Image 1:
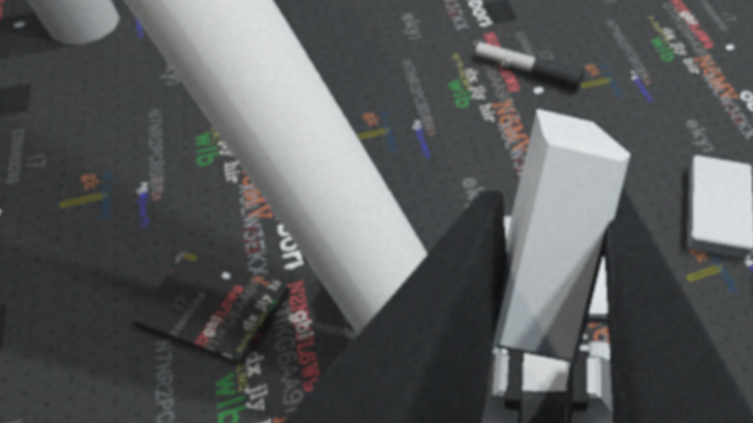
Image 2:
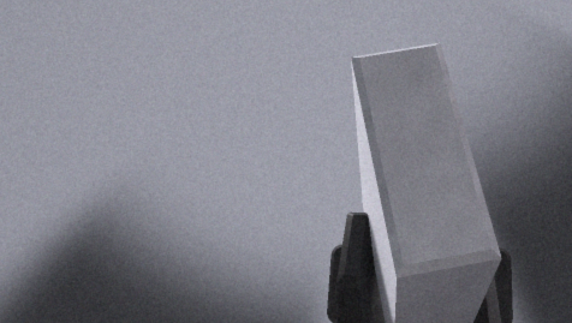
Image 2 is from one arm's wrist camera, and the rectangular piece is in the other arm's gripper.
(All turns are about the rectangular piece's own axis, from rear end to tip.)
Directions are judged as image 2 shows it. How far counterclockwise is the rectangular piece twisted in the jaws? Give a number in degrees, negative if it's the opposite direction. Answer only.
15

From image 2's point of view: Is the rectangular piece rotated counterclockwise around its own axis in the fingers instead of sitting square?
yes

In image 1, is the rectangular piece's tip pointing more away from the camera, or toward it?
away

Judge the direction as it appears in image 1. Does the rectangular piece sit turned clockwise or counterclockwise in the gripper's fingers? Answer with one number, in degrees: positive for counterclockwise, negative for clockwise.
-15
